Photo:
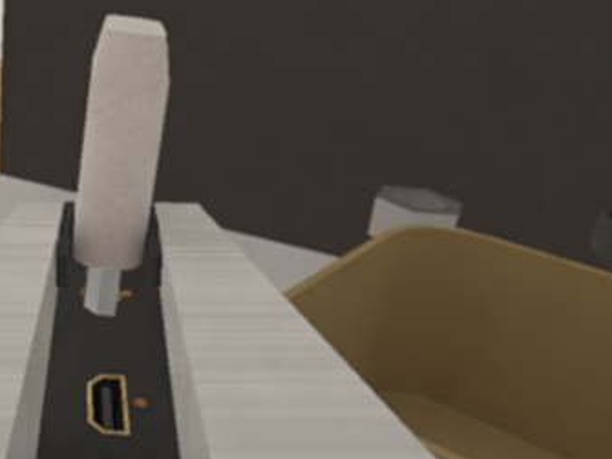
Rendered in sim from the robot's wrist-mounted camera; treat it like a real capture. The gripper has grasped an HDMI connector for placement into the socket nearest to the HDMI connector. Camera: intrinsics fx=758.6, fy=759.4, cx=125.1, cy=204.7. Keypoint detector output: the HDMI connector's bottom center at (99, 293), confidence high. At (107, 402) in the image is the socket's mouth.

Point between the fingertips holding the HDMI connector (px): (109, 215)
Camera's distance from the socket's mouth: 12.9 cm
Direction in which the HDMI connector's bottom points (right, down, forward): [-0.13, 0.93, 0.35]
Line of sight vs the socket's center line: 55°
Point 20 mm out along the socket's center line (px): (118, 294)
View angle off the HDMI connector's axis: 63°
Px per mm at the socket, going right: 6.1
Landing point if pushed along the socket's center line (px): (89, 402)

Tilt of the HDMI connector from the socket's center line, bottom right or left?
Left

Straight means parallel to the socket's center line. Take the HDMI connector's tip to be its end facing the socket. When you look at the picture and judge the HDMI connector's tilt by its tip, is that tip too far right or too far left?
The tip is too far left.

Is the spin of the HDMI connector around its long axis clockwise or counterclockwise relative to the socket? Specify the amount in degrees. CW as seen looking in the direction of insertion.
Clockwise, 2°

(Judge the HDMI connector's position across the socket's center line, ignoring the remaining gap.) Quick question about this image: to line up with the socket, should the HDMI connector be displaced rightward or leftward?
It should be displaced rightward.

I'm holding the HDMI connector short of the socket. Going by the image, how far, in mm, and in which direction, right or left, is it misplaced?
2.9 mm, left

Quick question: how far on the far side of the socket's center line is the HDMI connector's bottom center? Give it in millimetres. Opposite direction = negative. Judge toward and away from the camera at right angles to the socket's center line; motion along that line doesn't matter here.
-0.4
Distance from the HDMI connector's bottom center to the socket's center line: 2.9 mm
